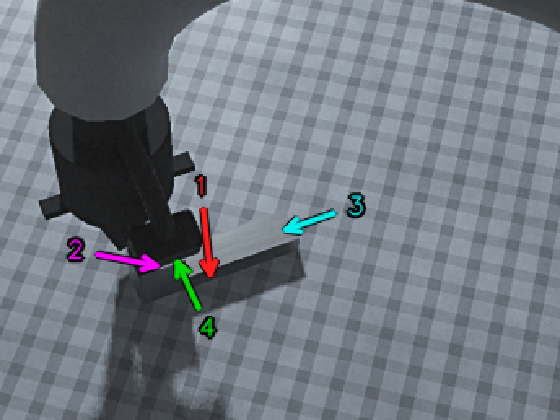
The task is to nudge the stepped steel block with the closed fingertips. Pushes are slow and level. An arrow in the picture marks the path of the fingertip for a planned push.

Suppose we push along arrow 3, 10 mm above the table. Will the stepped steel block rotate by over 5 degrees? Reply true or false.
false
